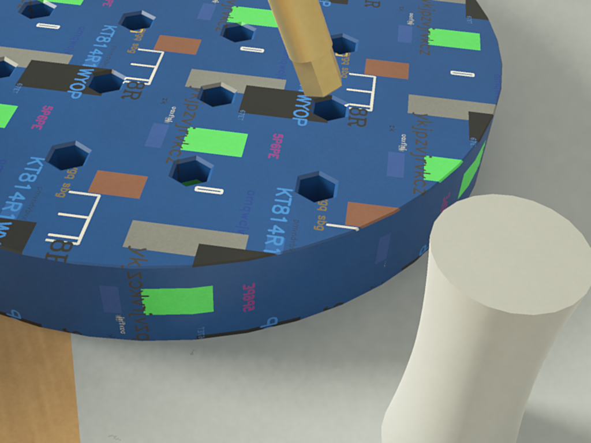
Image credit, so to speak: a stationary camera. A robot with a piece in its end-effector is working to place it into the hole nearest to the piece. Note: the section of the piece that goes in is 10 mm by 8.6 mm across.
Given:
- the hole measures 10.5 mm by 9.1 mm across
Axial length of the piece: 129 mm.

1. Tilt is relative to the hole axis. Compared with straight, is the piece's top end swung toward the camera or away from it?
The top end is swung away from the camera.

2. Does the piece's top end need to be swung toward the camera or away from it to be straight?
The top end needs to be swung toward the camera.

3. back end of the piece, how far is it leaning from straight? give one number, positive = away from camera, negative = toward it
+2°

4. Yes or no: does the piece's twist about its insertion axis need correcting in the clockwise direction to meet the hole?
Yes

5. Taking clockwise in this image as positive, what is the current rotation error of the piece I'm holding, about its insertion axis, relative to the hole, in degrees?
-8°

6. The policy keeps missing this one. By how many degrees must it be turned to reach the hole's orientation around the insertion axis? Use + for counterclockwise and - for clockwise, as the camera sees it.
-8°

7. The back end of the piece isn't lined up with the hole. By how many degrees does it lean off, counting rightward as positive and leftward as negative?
-21°

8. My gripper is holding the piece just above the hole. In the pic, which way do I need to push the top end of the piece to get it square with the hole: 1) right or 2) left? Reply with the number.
1

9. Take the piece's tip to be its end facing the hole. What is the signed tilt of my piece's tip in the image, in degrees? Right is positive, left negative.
21°

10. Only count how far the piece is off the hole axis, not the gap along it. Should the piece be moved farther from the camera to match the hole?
Yes

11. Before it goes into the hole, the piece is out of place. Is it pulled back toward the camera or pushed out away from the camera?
Pulled back

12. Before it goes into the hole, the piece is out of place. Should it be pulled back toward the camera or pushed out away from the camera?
Pushed out
